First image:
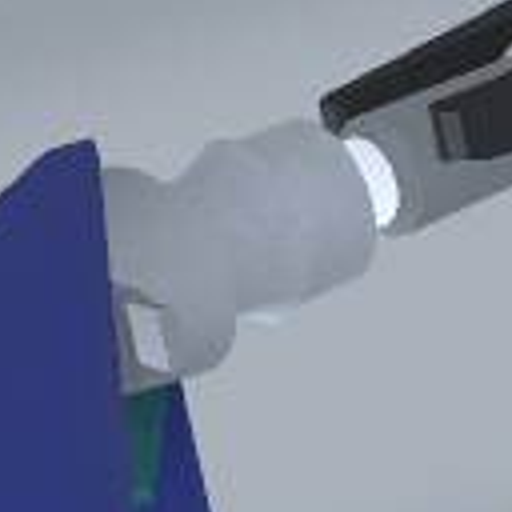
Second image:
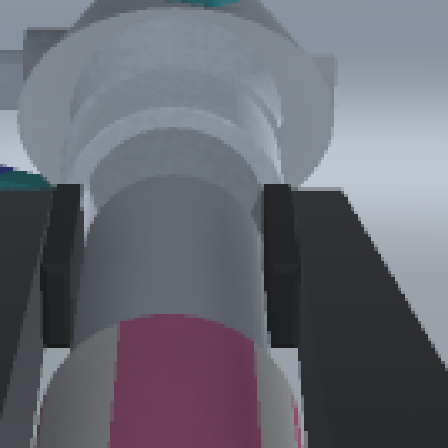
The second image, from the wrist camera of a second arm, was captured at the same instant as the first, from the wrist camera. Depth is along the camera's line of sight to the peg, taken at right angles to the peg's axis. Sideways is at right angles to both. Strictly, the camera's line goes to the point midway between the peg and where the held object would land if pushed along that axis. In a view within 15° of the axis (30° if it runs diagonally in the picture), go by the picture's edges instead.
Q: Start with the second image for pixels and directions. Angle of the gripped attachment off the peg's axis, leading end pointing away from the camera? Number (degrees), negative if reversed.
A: 0

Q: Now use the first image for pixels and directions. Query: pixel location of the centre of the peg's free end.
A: (365, 182)

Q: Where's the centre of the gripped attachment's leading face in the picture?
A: (319, 200)

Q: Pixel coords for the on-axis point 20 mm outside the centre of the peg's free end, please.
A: (225, 239)

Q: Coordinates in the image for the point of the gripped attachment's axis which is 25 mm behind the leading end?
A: (134, 275)

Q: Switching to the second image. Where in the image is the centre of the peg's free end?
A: (173, 247)

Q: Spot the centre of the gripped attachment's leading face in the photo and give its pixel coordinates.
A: (173, 213)

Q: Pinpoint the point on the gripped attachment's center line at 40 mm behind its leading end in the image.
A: (177, 66)

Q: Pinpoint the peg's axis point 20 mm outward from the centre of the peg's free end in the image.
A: (175, 159)

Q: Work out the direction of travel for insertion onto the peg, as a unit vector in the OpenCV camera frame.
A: [0.00, 0.38, -0.92]

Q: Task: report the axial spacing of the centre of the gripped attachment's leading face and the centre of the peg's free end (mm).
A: 6.9 mm

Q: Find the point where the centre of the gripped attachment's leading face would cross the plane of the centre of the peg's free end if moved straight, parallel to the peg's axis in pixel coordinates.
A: (172, 246)

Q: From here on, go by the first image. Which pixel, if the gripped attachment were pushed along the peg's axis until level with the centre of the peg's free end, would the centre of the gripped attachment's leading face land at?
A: (366, 181)
